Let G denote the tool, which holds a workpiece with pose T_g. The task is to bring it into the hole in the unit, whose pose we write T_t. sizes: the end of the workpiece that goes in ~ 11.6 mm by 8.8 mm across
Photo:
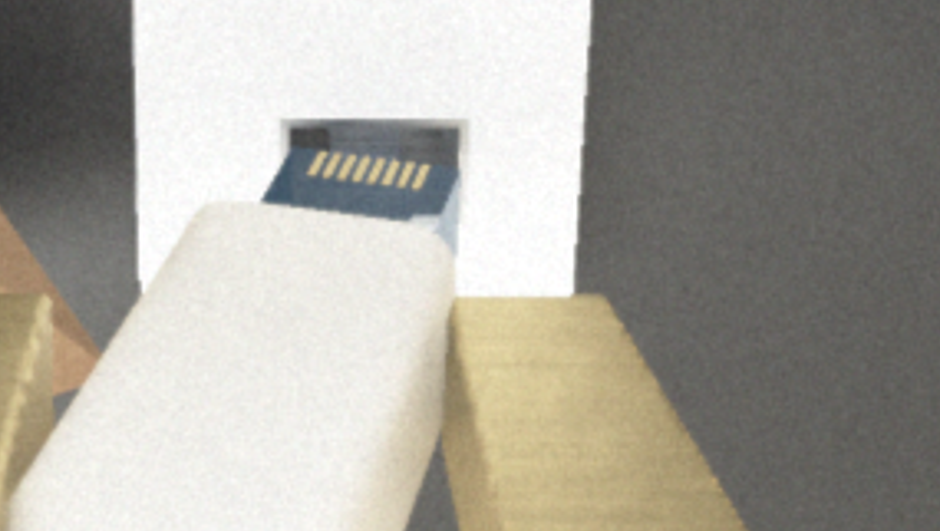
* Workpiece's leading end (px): [375, 199]
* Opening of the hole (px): [373, 171]
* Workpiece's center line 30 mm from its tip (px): [254, 444]
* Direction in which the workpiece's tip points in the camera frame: [0.29, -0.39, 0.88]
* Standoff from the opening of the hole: 7.2 mm
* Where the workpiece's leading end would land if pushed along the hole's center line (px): [370, 151]
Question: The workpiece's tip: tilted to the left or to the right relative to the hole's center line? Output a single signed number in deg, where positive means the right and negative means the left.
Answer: 16
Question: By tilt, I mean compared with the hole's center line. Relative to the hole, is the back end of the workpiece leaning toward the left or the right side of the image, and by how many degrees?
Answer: Toward the left side, 16 degrees
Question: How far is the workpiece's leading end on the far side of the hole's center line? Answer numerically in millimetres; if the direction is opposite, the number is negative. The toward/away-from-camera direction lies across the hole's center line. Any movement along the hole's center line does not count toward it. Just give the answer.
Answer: -1.6
